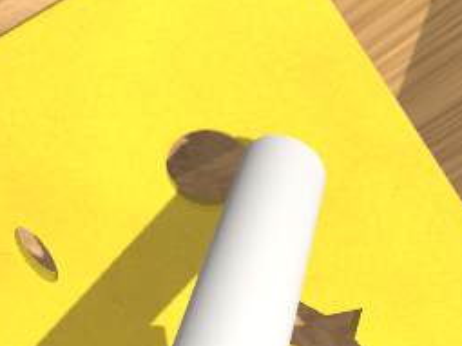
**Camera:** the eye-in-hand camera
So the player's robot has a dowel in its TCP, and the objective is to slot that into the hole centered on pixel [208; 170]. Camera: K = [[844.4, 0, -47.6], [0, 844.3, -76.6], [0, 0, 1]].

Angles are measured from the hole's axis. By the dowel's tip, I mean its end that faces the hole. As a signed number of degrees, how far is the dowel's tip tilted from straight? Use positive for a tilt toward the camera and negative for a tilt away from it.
+4.6°
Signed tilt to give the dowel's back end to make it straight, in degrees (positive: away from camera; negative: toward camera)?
-4.6°
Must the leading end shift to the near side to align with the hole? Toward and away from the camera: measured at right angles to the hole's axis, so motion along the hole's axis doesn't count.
no
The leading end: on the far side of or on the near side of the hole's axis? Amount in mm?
near side, 6 mm
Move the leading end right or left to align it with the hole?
left
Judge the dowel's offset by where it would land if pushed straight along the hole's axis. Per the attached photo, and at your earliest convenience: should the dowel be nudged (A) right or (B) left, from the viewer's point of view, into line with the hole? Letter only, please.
B
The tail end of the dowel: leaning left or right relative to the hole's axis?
left
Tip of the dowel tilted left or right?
Right
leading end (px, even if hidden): (284, 163)
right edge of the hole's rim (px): (250, 164)
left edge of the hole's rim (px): (166, 176)
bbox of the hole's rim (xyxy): [166, 132, 251, 208]
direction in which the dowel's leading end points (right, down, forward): [0.48, -0.34, 0.81]
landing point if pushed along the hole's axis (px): (272, 123)
